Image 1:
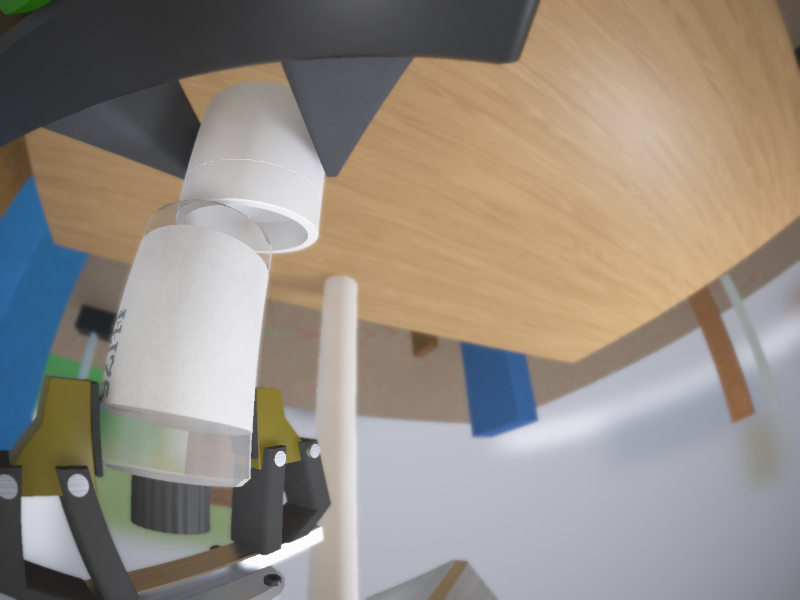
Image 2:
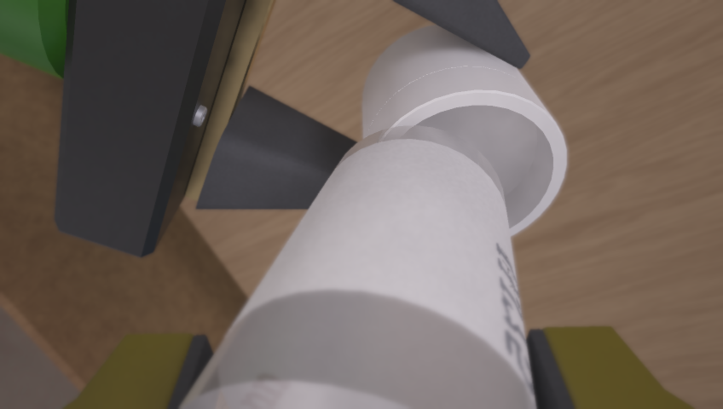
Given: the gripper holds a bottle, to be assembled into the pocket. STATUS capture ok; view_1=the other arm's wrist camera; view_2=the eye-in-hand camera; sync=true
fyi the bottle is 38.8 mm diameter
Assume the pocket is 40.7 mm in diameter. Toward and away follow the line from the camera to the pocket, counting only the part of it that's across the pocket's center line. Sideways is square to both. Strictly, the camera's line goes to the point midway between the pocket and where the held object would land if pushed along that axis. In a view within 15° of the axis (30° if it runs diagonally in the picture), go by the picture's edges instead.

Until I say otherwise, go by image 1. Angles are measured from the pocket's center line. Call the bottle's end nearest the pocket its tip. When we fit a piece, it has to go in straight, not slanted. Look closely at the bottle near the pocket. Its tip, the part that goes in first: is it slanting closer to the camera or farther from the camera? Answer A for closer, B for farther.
B

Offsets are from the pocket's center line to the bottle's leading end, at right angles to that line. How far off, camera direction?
6.0 mm too close to the camera.

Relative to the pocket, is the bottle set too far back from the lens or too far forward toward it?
Too far forward toward the lens, 6.0 mm.

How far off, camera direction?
6.0 mm too close to the camera.

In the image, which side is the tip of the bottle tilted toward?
Right

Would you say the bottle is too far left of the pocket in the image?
Yes

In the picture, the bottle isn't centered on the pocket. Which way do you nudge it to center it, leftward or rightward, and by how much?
Rightward, 10.8 mm

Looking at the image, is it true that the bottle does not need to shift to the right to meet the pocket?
No
